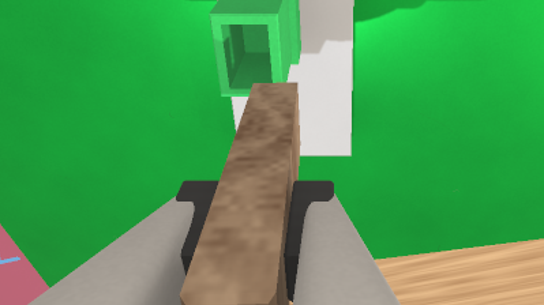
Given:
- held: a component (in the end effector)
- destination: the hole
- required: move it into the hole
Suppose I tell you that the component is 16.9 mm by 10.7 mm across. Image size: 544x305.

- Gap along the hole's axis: 6.7 mm
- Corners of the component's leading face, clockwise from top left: (257, 85), (294, 84), (297, 139), (262, 140)

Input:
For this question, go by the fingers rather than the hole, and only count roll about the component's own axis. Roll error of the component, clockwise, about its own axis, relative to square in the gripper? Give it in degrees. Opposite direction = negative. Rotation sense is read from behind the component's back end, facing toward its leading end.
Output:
0
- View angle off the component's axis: 25 degrees

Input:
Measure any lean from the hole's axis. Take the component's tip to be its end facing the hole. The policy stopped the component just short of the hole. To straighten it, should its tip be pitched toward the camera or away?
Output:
Its tip should be pitched toward the camera.

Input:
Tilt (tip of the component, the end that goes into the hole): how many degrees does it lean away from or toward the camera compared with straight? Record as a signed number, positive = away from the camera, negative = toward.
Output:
7°
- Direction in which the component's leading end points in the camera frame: [-0.05, -0.42, 0.91]
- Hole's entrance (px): (247, 58)
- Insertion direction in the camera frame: [0.00, -0.52, 0.85]
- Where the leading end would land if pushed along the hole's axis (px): (280, 99)

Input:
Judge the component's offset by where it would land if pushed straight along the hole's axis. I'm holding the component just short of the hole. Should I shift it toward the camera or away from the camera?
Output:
I should shift it toward the camera.

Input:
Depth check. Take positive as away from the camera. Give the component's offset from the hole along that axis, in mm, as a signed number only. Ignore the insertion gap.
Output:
+8.8
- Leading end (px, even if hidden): (277, 113)
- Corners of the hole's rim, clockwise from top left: (220, 24), (267, 24), (273, 89), (229, 89)
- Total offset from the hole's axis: 14.1 mm
